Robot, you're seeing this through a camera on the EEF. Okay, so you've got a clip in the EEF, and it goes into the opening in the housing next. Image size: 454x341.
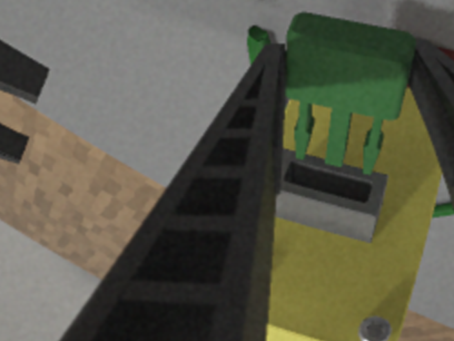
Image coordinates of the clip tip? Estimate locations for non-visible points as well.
(335, 157)

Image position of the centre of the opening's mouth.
(328, 181)

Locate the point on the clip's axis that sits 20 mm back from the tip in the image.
(344, 94)

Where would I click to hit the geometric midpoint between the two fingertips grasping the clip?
(346, 60)

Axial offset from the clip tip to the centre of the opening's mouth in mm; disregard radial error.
2.3 mm

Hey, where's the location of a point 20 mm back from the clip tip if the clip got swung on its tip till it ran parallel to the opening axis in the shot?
(338, 103)

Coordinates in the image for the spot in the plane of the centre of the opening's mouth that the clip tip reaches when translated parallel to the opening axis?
(335, 162)

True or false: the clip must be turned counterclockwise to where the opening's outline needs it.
False

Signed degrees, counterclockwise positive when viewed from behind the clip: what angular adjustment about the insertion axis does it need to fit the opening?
-3

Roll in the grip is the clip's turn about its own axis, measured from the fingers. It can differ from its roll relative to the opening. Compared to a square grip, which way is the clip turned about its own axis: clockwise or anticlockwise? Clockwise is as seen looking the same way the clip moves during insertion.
Clockwise

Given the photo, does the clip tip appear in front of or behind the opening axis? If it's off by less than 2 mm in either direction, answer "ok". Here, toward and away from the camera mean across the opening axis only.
Behind

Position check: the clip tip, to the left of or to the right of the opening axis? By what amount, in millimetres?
Right, 1.4 mm

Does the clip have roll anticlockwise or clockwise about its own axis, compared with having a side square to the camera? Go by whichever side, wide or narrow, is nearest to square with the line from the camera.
Clockwise

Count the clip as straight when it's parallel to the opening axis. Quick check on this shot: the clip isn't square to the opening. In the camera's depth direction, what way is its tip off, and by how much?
Toward the camera, 6°

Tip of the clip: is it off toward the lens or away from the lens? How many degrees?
Toward the lens, 6°
